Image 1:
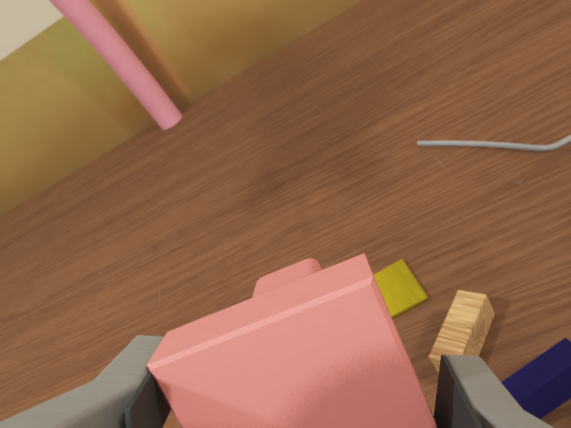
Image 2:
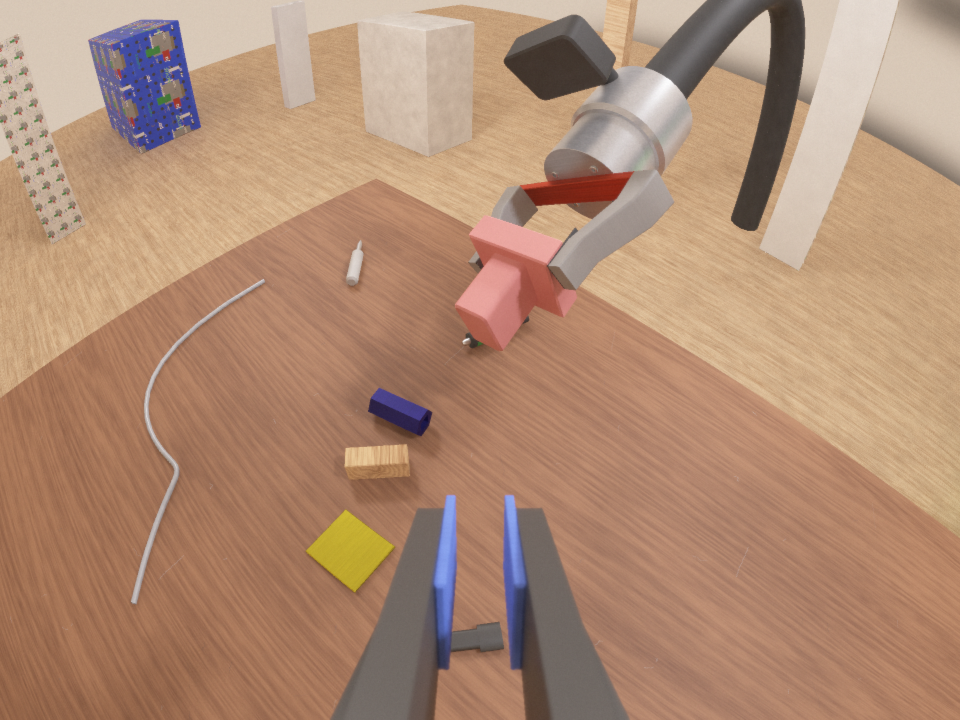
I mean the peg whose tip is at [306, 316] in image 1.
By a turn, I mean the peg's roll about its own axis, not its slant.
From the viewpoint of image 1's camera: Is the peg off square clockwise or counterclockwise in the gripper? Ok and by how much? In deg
Counterclockwise, 25.9°

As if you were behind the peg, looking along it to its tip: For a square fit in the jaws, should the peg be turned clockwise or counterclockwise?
Clockwise

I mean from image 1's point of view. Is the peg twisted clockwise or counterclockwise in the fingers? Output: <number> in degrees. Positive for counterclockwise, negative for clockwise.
25.9

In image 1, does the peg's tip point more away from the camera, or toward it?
Away
